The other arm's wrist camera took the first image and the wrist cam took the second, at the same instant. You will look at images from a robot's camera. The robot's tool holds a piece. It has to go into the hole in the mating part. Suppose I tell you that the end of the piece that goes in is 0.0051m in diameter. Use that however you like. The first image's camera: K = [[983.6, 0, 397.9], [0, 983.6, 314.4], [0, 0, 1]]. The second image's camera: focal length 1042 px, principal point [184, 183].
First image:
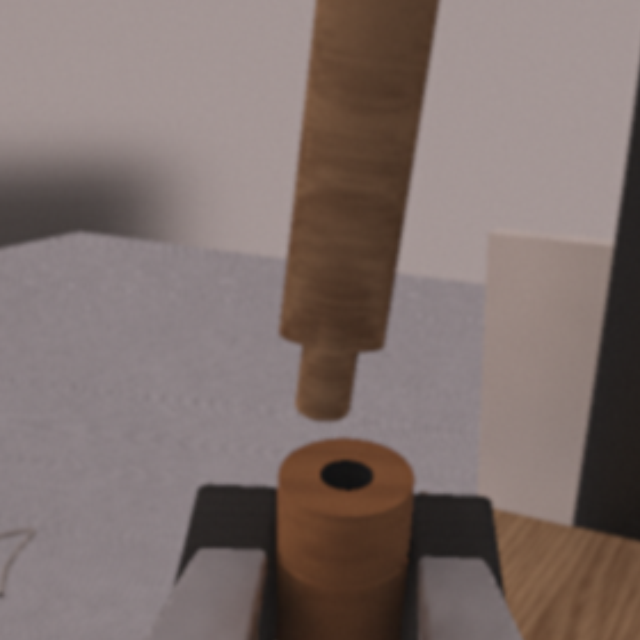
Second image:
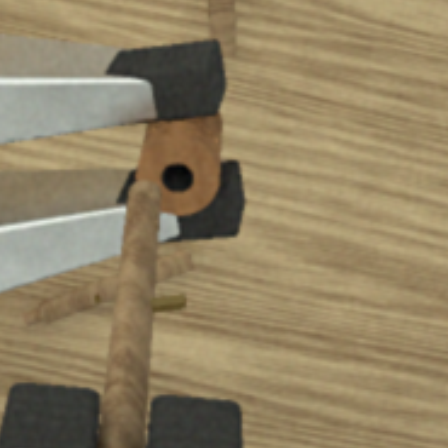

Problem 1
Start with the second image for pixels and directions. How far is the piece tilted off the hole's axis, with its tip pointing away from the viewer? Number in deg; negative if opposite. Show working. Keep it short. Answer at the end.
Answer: If it were straight, the piece would be seen about 26° from end-on
It's seen about 30° from end-on
Its back end leans 30 - 26 = 4° away from the viewer, so its tip points toward the viewer
=> -4
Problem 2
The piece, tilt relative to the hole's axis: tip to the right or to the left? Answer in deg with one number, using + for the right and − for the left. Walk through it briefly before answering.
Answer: Tip at [145, 193]
50 mm back along its center line: [124, 419]
If it were straight, that would be at [104, 390]
The difference has a component of 23.9 px to the right
At about 9.07 px/mm, that's 23.9 / 9.07 = 2.6 mm
Its back end leans asin(2.6 / 50) = 3° that way, so its tip points to the left
=> -3
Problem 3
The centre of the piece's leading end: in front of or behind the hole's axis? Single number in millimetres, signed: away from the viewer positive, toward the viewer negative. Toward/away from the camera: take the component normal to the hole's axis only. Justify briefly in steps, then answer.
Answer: The second image: tip at [145, 193], hole at [177, 178]
The first image: tip at [322, 408], hole at [346, 474]
Let g be the gap along the axis, d the offset away from the second image's camera, and s the offset to the right in the second image
s ≈ -4.6 mm
In the second image it looks 3.1 mm out along the axis: 0.42 g + 0.91 d + 0.03 s = 3.1
In the first image it looks 5.9 mm out along the axis: 0.82 g - 0.19 d + 0.54 s = 5.9
Solving: g = 10.0 mm, d = -1.0 mm
=> -1.0
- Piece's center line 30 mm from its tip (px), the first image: [367, 79]
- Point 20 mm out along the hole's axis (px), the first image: [356, 290]
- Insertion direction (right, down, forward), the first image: [-0.06, 0.90, 0.42]
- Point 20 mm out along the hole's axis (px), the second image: [169, 235]
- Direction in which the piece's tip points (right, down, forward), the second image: [0.01, -0.49, 0.87]
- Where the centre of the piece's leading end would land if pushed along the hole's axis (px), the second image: [150, 167]
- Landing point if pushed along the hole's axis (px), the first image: [319, 497]
